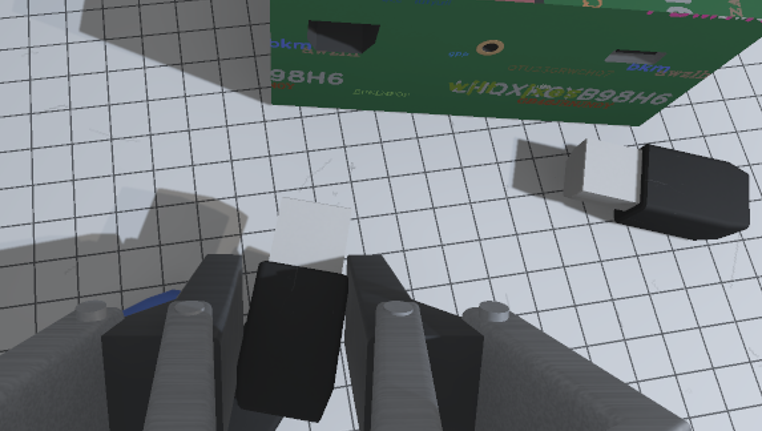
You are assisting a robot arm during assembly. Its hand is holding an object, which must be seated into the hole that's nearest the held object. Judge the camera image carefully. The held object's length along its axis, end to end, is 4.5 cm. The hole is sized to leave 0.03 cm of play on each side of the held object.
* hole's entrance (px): [341, 38]
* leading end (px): [315, 212]
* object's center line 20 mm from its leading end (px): [300, 295]
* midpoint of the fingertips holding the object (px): [294, 301]
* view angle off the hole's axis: 56°
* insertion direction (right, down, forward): [0.04, -0.96, 0.29]
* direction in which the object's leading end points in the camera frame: [0.17, -0.91, 0.39]
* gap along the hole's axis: 40.0 mm
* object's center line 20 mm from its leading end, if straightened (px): [312, 299]
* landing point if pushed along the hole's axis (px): [321, 59]
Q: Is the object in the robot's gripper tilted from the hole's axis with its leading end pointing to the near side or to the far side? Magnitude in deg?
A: far side, 6°
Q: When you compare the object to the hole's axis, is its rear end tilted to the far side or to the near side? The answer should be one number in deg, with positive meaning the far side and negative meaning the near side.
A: -6
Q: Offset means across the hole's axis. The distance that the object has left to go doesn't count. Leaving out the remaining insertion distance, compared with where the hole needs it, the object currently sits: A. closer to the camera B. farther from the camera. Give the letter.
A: B
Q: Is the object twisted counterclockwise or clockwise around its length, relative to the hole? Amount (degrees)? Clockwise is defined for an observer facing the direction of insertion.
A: counterclockwise, 2°
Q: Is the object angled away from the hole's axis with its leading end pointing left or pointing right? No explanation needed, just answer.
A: right
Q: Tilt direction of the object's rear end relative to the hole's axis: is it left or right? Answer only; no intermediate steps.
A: left
